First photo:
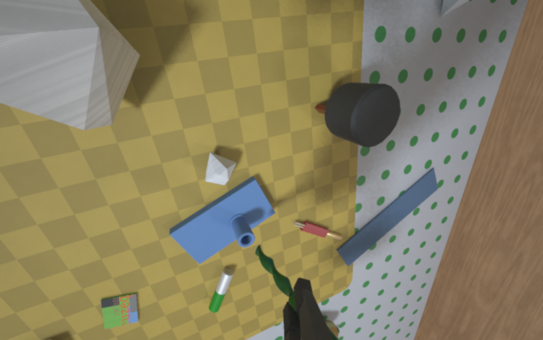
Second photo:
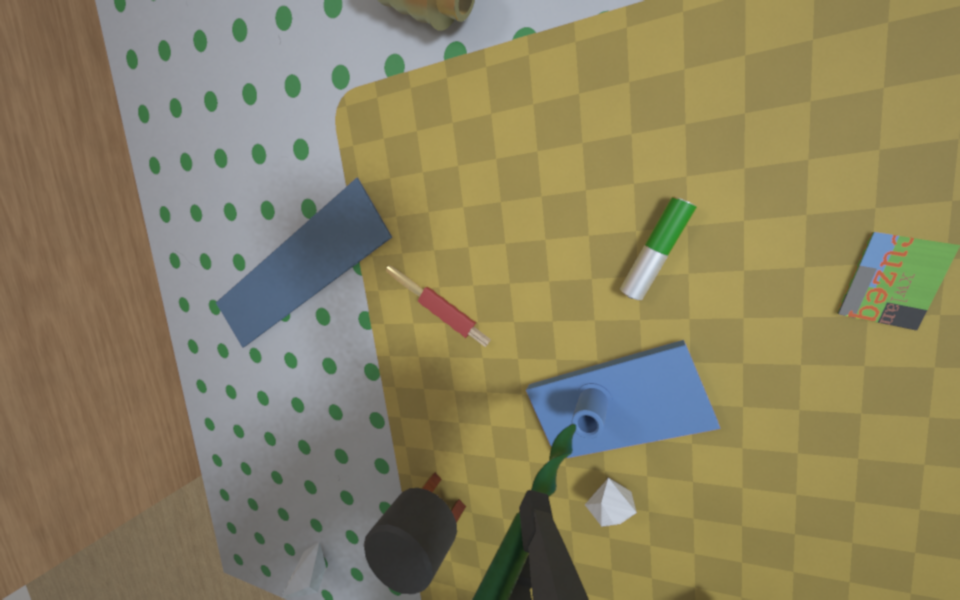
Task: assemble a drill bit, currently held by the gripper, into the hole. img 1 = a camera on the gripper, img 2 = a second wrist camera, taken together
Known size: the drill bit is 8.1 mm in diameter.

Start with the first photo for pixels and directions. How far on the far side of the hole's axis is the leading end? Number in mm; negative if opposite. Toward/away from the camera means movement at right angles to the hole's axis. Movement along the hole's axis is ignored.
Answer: +3.8
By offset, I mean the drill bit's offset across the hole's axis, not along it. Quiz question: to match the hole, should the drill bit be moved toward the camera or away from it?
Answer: Toward it
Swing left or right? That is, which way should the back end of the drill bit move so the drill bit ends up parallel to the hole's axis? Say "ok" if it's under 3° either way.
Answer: left
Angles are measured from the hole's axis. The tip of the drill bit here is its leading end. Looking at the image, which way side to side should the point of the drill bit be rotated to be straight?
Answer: Right
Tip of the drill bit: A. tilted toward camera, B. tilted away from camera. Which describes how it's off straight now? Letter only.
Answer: B
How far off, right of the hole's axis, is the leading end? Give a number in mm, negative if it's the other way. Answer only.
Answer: +4.4
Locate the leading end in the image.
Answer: x=258, y=249
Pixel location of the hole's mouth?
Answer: x=246, y=240
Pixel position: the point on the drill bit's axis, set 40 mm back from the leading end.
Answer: x=286, y=287
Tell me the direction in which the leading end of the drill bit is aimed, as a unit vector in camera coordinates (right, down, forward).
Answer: [-0.46, -0.24, 0.85]
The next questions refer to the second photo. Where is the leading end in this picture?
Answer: x=570, y=430
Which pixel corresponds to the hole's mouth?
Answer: x=587, y=424
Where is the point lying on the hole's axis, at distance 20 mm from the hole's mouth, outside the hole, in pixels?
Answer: x=580, y=451
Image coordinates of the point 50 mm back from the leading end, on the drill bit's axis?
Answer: x=525, y=526
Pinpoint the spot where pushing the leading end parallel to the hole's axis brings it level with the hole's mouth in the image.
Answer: x=574, y=417
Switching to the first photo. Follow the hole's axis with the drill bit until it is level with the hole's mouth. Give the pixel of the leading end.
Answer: x=253, y=240
